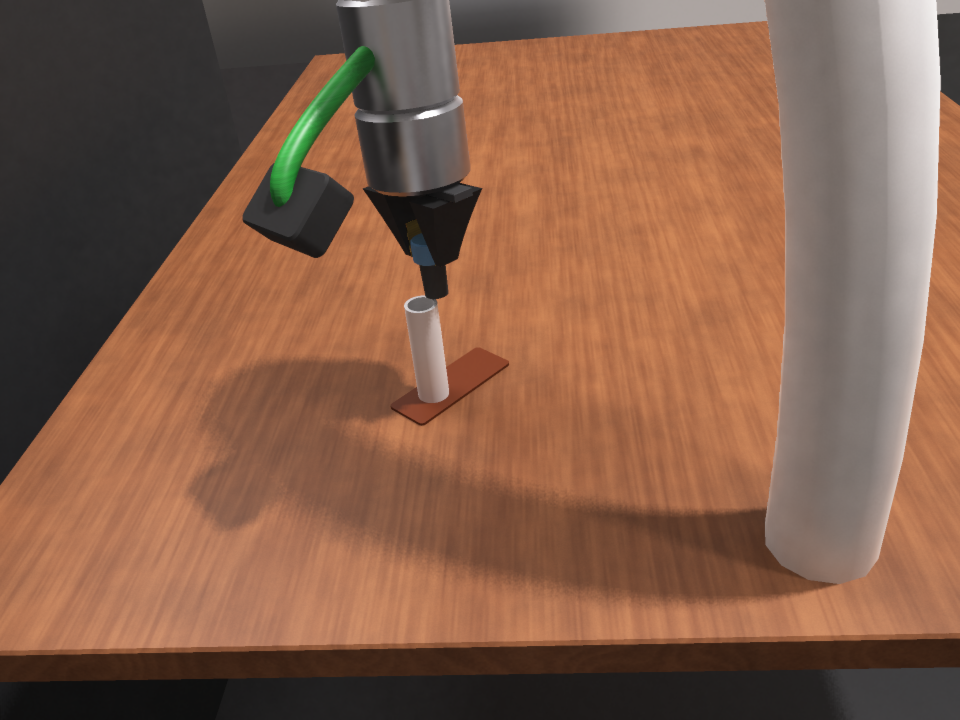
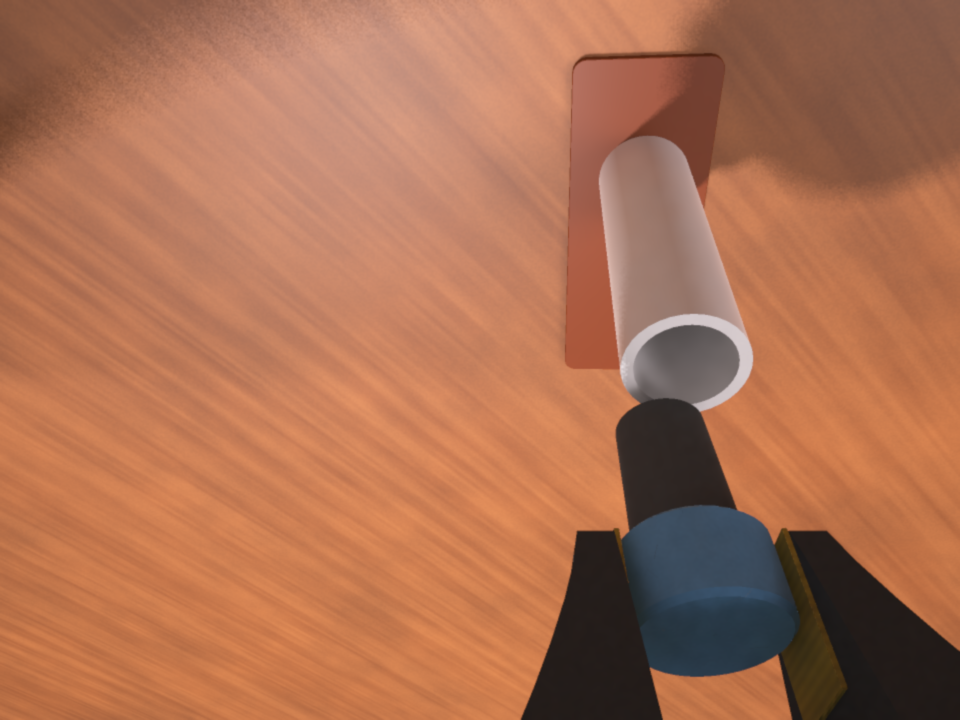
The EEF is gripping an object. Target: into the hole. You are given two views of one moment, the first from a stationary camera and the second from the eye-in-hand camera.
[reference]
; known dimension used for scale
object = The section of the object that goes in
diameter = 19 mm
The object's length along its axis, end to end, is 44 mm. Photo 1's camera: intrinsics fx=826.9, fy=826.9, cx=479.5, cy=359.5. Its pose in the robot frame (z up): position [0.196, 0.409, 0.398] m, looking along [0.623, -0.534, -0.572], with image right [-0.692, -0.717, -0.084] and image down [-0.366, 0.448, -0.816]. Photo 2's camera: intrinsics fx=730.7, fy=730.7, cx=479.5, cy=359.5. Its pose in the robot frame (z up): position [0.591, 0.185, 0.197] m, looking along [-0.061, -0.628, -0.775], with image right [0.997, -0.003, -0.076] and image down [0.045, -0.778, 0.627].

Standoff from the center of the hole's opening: 3.7 mm
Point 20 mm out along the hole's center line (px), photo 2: (702, 440)
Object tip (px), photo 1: (436, 293)
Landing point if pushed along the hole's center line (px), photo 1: (437, 298)
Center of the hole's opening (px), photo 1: (420, 304)
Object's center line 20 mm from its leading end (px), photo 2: (680, 510)
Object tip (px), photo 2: (659, 429)
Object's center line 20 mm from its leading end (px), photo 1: (433, 269)
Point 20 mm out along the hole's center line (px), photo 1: (417, 280)
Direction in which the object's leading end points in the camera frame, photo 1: [0.11, 0.86, 0.50]
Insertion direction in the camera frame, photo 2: [0.08, -0.63, 0.78]
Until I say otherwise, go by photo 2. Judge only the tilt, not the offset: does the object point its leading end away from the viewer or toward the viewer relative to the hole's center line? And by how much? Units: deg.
3° toward
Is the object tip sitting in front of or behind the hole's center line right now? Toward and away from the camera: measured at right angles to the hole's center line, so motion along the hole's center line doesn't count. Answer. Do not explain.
Behind
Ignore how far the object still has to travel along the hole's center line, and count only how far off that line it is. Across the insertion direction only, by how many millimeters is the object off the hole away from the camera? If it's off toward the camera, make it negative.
+11.9 mm
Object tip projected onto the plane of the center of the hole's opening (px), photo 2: (657, 416)
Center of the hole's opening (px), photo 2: (685, 366)
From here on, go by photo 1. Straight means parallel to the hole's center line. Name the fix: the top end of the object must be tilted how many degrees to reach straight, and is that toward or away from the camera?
5 degrees toward the camera
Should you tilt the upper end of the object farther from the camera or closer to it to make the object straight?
closer
